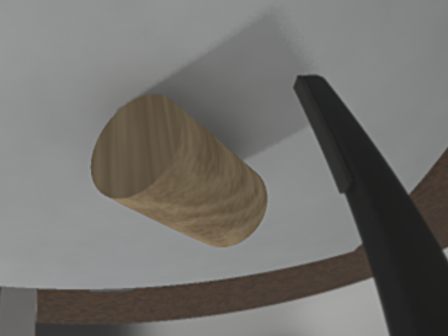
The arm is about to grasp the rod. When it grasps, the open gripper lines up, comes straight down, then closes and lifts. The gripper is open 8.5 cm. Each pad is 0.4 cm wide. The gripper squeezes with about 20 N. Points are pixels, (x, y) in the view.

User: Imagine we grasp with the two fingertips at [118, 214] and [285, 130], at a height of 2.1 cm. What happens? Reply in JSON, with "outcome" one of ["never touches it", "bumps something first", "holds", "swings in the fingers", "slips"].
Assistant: {"outcome": "holds"}
